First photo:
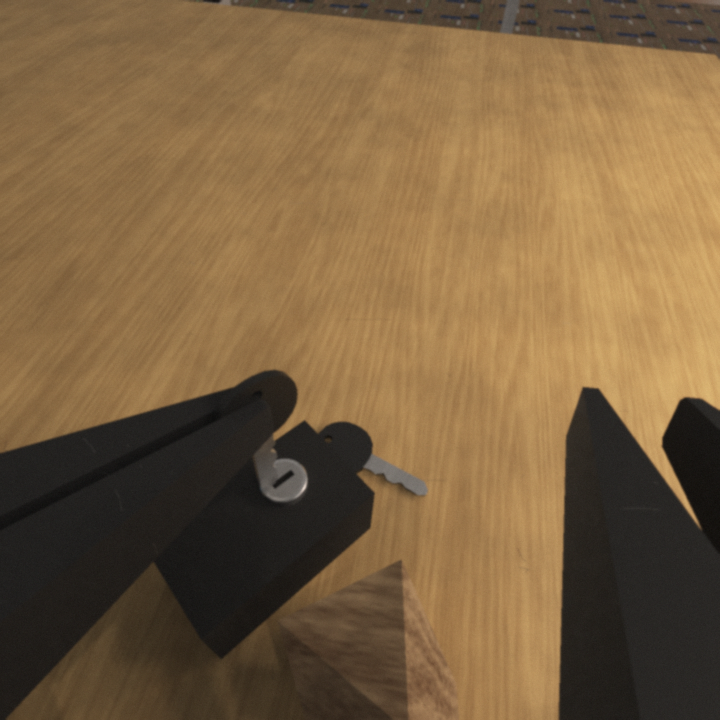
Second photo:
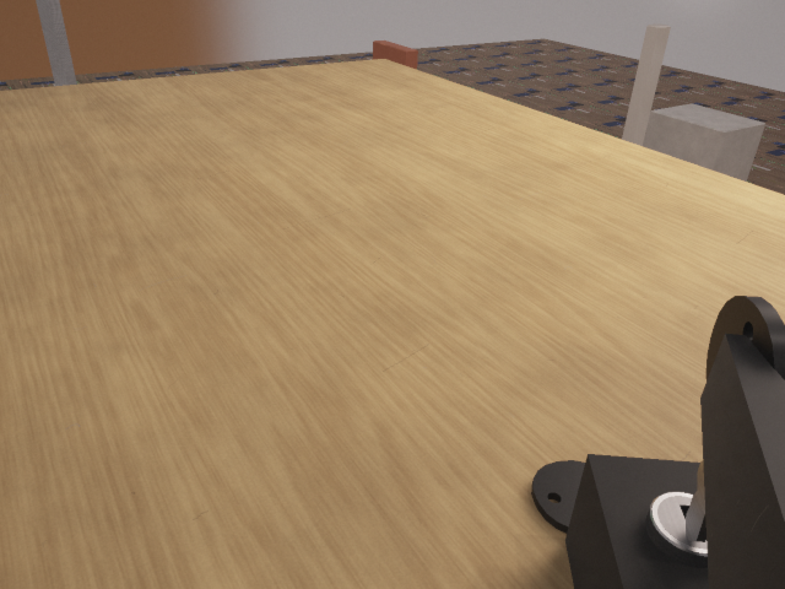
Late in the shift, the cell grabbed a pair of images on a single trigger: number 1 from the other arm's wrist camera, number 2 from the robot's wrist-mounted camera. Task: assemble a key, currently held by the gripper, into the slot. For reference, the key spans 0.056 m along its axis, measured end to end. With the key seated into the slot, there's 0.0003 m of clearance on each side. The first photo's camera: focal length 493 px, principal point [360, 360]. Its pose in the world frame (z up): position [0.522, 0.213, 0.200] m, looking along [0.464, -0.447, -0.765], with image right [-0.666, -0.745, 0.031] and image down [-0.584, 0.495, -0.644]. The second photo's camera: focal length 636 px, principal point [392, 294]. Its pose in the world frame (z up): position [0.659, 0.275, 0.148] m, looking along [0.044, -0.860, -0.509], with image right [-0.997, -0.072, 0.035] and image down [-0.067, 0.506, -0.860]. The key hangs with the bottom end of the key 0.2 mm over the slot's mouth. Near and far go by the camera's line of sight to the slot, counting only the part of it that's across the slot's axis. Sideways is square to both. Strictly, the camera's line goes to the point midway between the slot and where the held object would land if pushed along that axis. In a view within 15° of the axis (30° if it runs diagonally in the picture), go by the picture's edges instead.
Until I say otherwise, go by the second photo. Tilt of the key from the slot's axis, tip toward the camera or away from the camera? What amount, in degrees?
1° toward
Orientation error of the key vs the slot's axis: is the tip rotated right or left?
right
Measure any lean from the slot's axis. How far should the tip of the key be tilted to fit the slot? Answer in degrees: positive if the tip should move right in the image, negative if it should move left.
-3°
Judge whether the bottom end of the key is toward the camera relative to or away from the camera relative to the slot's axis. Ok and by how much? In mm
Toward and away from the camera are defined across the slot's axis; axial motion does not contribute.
4 mm toward
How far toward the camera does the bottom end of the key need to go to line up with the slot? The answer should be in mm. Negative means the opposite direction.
-4
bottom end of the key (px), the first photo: [270, 483]
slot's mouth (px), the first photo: [283, 479]
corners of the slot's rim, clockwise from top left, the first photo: [270, 484], [290, 469], [295, 474], [275, 489]
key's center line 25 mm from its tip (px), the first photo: [263, 443]
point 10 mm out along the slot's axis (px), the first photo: [280, 465]
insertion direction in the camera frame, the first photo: [-0.03, 0.64, 0.76]
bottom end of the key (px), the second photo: [691, 536]
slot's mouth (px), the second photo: [691, 521]
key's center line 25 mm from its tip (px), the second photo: [720, 445]
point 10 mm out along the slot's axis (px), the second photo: [704, 488]
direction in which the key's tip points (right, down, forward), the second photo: [0.00, 0.88, 0.47]
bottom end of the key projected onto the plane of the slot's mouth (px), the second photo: [691, 536]
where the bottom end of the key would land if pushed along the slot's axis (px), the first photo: [270, 483]
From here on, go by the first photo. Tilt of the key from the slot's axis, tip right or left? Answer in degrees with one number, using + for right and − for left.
-1
